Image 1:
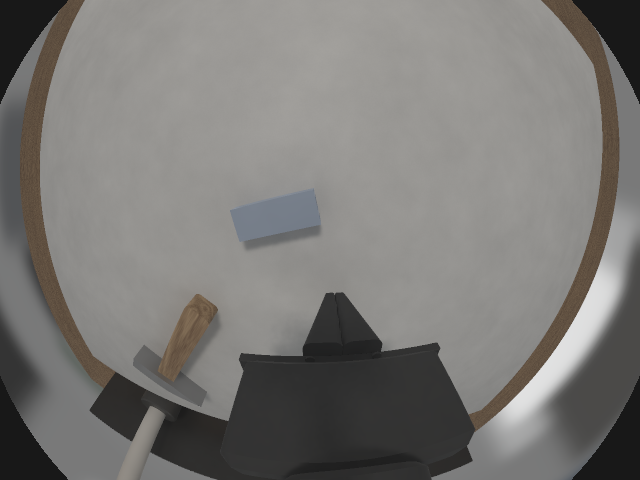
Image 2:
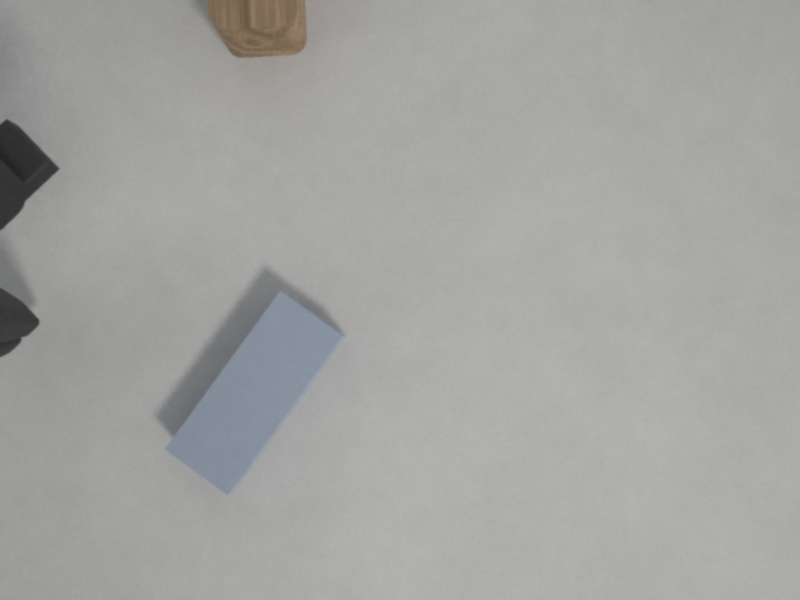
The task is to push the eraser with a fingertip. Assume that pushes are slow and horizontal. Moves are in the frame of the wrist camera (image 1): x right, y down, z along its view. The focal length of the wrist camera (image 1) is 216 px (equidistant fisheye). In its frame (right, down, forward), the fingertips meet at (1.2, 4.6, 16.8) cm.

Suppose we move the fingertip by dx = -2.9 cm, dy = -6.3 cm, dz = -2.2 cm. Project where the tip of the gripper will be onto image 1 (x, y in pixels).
(295, 215)

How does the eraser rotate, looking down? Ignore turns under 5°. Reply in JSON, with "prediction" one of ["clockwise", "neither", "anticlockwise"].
{"prediction": "anticlockwise"}
